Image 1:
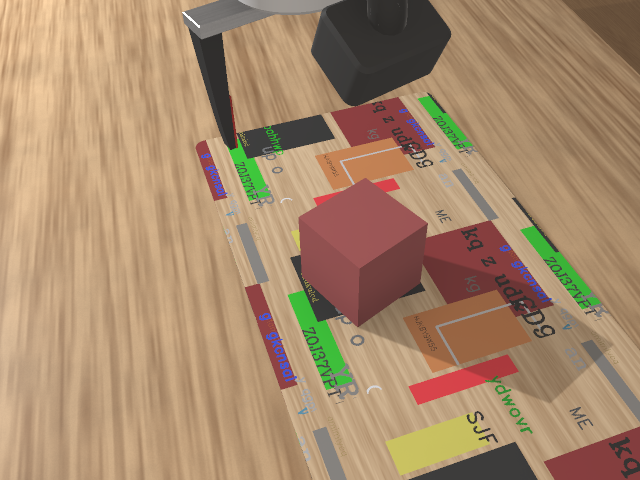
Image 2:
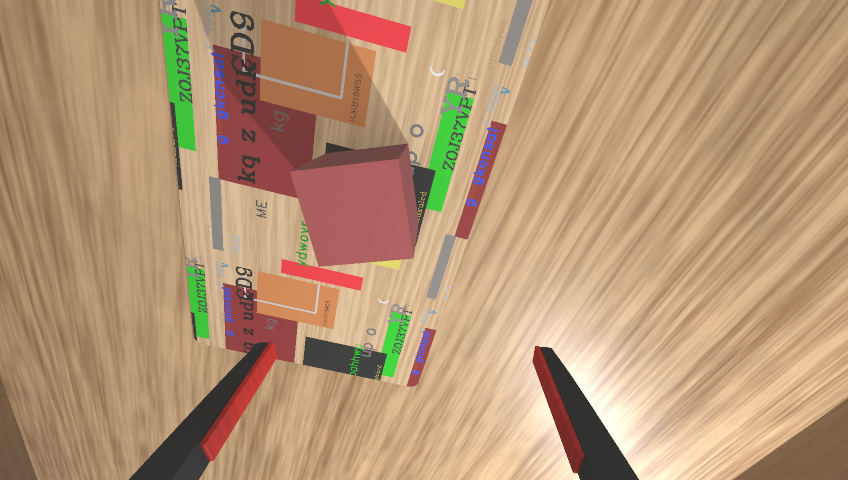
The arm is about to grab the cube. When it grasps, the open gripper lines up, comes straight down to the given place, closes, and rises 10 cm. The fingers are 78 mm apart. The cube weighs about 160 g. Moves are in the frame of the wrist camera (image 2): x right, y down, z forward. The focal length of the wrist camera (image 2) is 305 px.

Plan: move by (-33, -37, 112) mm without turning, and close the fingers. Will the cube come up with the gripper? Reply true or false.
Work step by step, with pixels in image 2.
Open fingertips: (308, 234) and (423, 234)
Their height above the table: 26 mm
Way in: clear.
The fingers overlap it by 31 mm from their tips.
Width at the pads: 56 mm
Once gripped, the pads press on it head-on.
Weight: about 160 g
Center of mass: (366, 201), 26 mm horizontally from the middle of where it's gripped
The pads can hold that.
Answer: true

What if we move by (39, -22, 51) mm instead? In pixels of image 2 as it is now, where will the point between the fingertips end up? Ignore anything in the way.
(493, 265)
